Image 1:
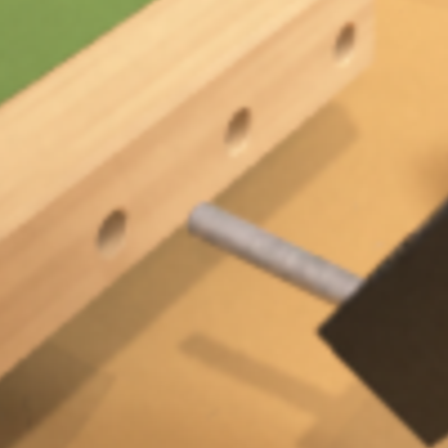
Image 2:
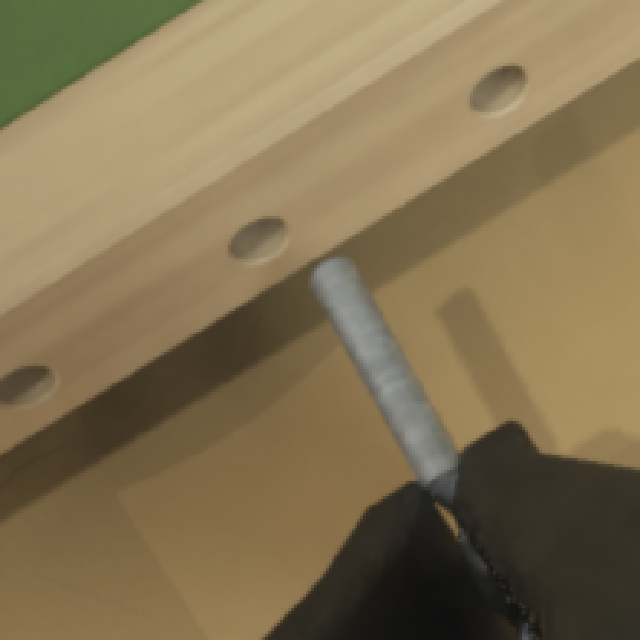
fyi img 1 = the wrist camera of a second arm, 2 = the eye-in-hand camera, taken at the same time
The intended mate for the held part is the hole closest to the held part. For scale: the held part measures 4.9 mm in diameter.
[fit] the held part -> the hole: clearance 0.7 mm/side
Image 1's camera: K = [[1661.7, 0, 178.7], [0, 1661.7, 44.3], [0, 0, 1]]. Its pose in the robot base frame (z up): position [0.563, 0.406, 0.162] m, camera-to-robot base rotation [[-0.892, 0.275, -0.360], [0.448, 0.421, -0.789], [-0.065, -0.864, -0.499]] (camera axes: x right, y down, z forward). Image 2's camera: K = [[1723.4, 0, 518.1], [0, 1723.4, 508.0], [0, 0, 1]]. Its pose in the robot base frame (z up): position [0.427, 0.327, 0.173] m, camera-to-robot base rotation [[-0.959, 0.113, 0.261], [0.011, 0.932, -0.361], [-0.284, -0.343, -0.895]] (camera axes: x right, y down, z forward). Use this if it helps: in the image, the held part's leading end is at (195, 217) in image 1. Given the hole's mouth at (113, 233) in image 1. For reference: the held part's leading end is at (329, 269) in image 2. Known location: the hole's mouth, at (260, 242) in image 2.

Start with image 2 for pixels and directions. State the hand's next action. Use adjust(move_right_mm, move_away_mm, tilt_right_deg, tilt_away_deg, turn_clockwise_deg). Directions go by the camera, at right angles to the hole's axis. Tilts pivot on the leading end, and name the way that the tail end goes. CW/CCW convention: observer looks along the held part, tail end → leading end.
adjust(-5.0, 3.8, -1, -6, 0)
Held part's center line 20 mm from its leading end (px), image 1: (321, 279)
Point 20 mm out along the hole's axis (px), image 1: (234, 282)
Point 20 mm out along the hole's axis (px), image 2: (334, 385)
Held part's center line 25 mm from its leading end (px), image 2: (440, 470)
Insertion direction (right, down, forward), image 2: [-0.44, -0.79, 0.44]
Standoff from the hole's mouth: 10.0 mm
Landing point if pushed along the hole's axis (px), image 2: (292, 199)
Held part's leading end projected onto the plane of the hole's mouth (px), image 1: (136, 194)
